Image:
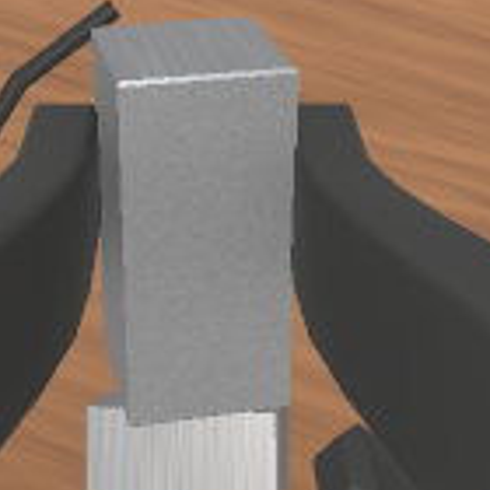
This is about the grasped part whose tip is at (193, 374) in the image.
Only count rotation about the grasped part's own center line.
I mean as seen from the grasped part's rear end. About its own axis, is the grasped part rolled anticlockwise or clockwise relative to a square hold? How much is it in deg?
12.0° anticlockwise
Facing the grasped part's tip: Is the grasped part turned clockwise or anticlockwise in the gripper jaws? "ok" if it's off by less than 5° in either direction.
Clockwise
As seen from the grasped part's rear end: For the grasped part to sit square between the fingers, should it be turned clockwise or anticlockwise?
Clockwise
